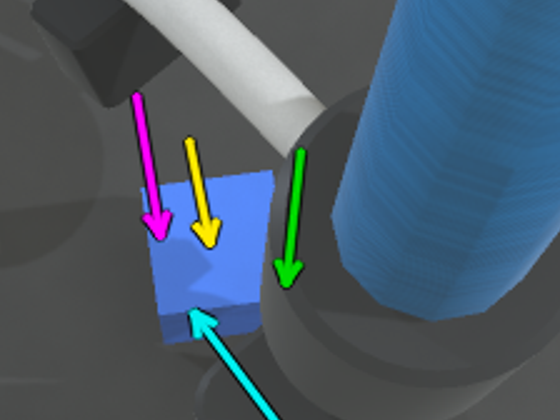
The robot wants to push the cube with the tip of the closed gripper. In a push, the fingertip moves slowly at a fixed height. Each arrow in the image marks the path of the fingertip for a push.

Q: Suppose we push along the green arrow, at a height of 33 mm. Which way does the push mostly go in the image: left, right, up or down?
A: down

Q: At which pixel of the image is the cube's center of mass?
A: (216, 261)

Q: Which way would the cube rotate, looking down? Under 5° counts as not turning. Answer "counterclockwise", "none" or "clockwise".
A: clockwise
